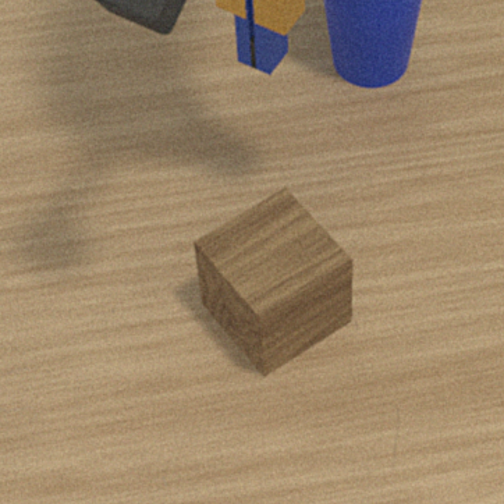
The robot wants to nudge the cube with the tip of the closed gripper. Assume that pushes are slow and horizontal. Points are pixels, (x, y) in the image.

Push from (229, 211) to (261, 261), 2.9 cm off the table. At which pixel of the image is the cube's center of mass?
(274, 282)

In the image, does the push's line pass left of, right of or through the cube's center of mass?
Through it

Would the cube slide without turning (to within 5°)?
Yes.
